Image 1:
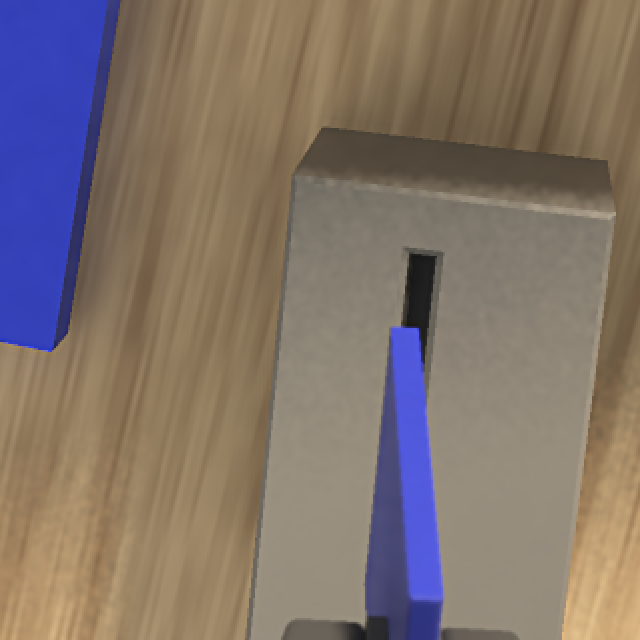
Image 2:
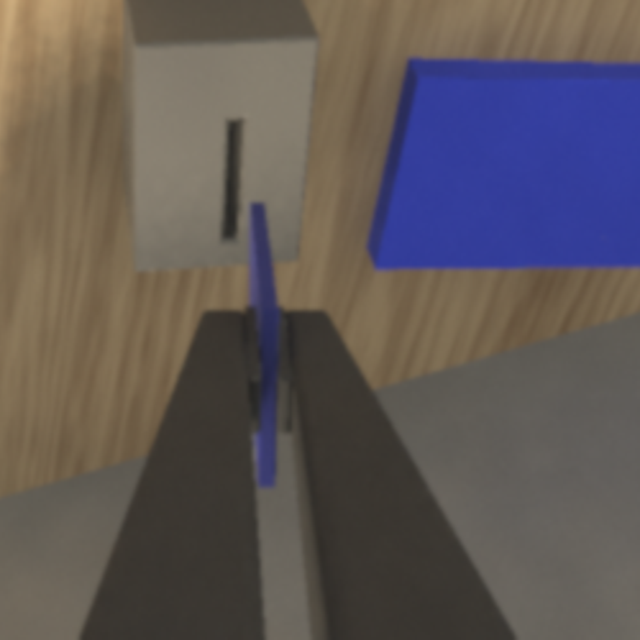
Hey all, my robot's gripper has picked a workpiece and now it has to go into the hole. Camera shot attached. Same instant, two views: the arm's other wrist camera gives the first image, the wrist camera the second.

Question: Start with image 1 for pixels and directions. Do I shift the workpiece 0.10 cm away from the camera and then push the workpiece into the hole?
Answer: Not yet. Swing the workpiece's rear end 9° left and 15° toward the camera, pivoting on its leading end. Then make that move, and guide it straight in.
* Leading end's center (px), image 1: [390, 458]
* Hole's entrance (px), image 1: [407, 390]
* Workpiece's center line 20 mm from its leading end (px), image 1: [400, 626]
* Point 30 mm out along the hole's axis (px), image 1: [380, 507]
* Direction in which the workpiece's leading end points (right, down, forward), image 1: [0.01, -0.42, 0.91]
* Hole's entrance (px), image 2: [233, 182]
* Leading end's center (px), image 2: [256, 278]
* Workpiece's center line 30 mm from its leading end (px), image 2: [267, 391]
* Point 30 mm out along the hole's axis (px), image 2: [267, 313]
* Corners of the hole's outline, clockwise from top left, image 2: [229, 121], [244, 120], [237, 241], [223, 241]
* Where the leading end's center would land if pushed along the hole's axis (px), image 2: [233, 187]
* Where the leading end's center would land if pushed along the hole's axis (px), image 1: [408, 379]
